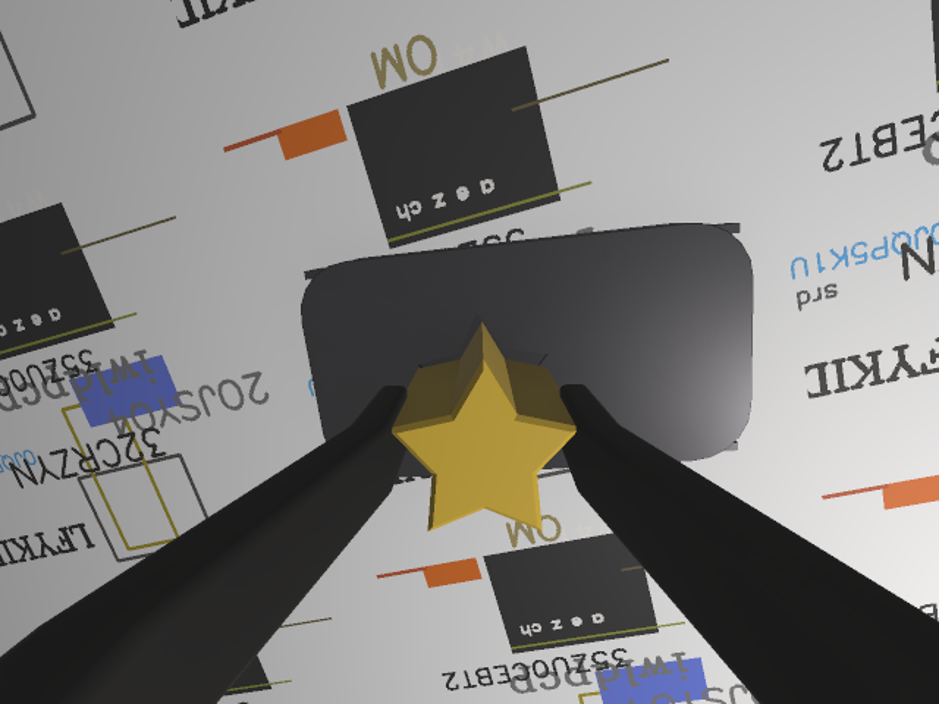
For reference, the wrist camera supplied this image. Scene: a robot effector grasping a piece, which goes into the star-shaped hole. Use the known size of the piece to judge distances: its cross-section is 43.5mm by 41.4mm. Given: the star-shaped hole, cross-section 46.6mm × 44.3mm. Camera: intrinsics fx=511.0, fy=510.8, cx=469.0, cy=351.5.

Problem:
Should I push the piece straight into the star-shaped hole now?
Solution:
No. Swing the piece's rear end 4° left and 4° away from the camera, pivoting on its leading end. Roll it 5° counterclockwise, as seen from its rear end. Then guide it straight in.
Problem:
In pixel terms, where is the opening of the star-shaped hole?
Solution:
[483, 380]
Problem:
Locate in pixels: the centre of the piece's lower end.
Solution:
[482, 387]
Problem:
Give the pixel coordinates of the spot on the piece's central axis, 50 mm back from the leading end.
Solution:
[483, 441]
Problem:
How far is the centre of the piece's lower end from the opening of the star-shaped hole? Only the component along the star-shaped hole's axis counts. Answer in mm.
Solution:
8.6 mm
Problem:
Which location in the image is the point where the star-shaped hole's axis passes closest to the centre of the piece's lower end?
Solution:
[482, 387]
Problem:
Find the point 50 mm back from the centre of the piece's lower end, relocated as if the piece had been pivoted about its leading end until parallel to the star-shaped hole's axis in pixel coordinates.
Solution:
[467, 450]
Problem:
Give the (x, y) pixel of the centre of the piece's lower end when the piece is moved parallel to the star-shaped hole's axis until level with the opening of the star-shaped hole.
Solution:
[484, 380]
